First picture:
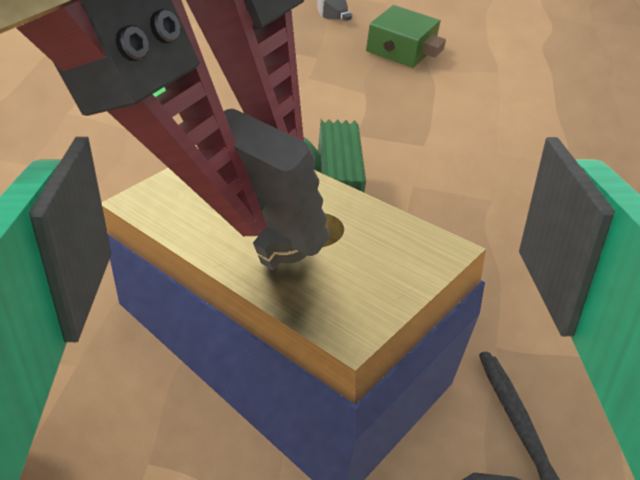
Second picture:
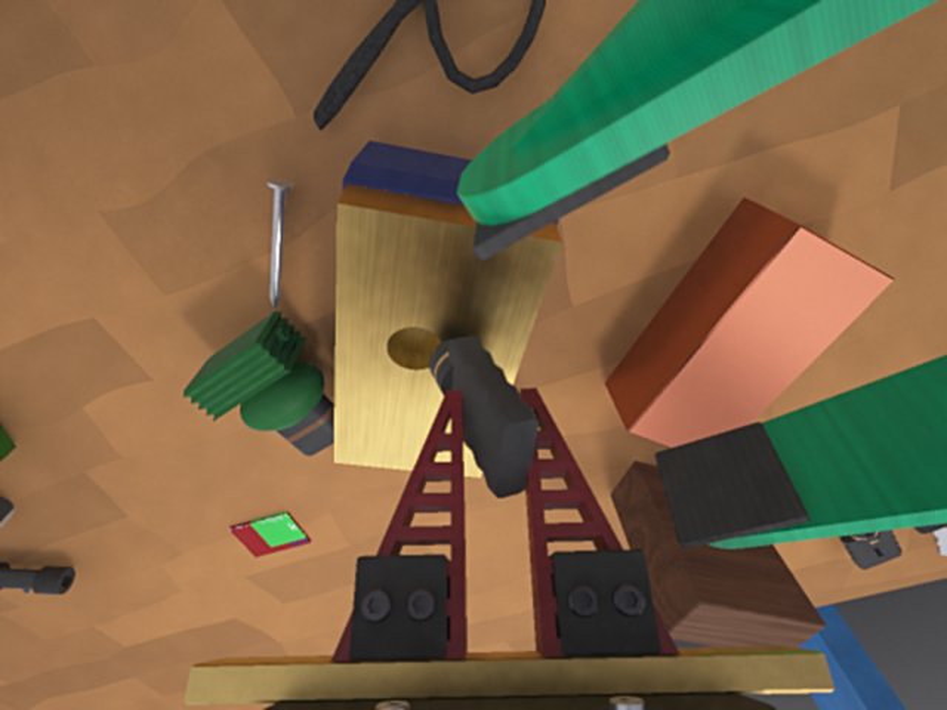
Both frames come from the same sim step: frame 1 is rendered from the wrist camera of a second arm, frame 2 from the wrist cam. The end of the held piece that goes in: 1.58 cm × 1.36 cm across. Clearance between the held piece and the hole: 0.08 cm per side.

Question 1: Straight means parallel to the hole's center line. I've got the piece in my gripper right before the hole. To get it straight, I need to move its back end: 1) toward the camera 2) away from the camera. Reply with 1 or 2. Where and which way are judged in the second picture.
2
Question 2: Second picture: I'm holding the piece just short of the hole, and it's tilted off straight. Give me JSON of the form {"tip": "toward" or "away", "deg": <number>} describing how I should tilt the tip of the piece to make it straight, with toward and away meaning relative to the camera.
{"tip": "toward", "deg": 9}
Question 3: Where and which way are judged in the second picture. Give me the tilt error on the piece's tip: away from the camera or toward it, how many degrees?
Away from the camera, 9°
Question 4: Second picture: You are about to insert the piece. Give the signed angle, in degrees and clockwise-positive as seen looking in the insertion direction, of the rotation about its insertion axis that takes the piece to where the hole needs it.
+6°
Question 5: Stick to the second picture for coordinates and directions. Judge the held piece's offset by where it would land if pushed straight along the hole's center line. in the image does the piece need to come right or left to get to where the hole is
left
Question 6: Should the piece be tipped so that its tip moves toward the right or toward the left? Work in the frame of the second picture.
Its tip should move toward the right.
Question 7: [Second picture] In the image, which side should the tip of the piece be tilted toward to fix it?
Right
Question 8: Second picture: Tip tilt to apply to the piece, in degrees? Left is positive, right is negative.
-19°
